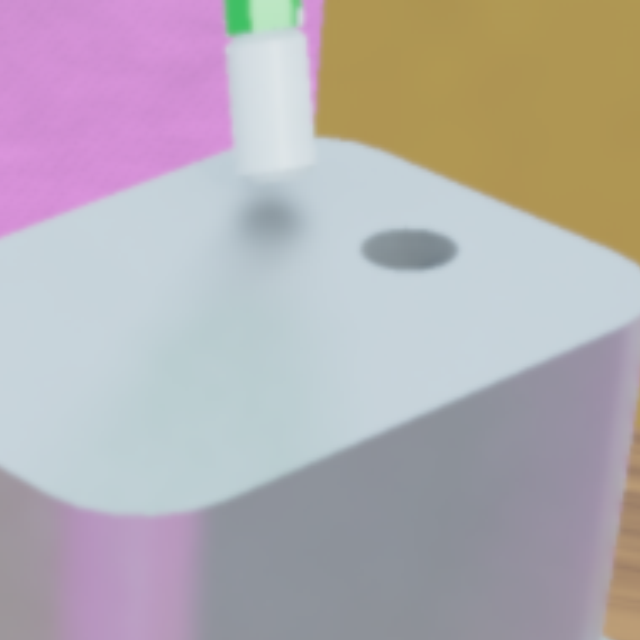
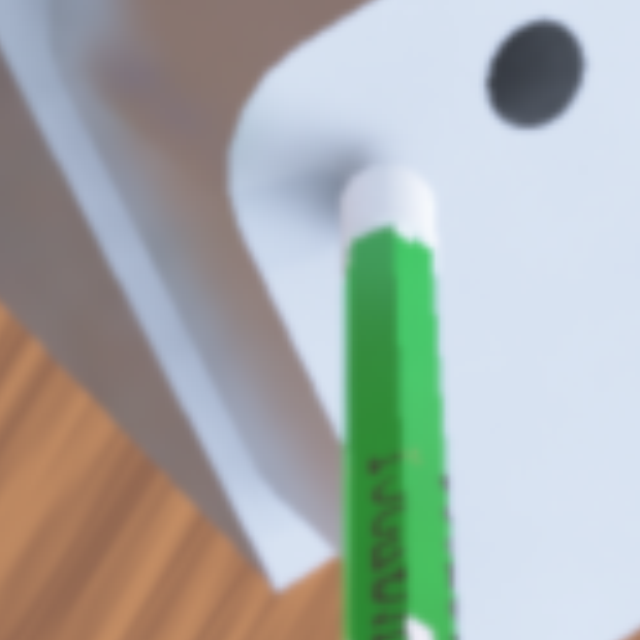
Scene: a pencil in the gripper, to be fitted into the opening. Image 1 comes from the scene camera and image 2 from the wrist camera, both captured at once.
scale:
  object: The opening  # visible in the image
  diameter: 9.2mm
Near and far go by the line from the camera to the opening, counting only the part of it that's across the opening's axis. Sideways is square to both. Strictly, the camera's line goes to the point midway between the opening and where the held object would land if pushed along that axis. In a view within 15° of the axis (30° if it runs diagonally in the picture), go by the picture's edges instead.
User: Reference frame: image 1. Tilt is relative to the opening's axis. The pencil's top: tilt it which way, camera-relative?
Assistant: Toward the camera.

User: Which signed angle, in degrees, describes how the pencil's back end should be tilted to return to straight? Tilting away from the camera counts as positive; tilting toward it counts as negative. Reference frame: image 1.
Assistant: -23.3°

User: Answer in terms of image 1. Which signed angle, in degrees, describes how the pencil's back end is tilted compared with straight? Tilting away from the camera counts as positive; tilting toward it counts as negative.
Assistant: +23.3°

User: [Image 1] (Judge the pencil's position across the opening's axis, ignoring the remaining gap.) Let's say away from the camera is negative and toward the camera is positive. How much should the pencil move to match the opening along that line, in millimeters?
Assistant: +10.3 mm

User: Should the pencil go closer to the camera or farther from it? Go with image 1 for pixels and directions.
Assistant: Closer

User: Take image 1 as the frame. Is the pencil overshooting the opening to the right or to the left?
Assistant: left

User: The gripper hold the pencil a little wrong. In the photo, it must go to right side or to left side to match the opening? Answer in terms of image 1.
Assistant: Right side

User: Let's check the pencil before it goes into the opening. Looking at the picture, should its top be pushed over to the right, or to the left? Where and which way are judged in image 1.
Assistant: Right
